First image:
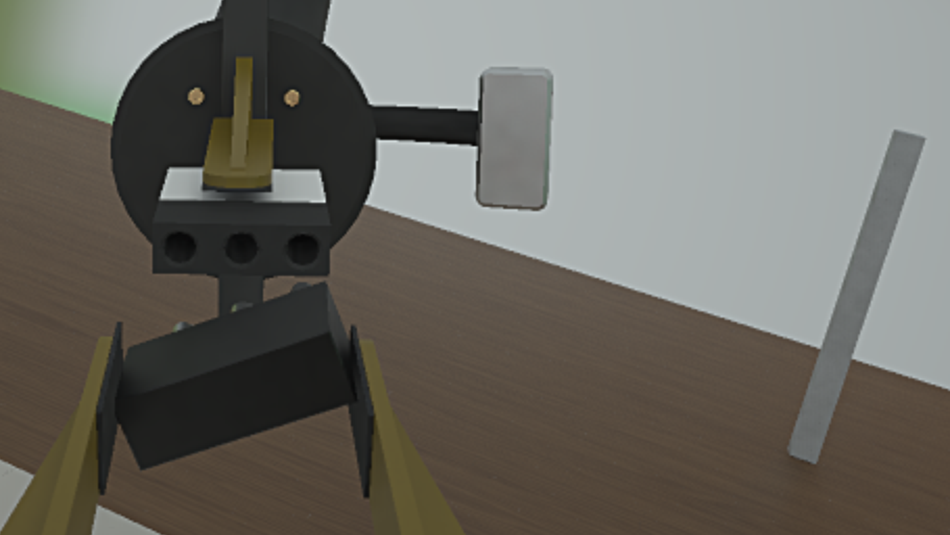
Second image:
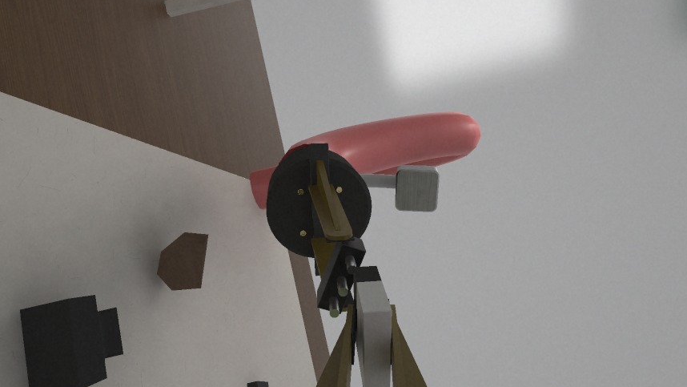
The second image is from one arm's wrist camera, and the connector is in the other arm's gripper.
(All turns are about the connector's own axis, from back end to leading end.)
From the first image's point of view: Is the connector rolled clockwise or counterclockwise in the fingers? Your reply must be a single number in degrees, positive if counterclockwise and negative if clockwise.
22
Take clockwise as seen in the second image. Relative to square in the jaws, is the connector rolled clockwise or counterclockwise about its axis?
Clockwise
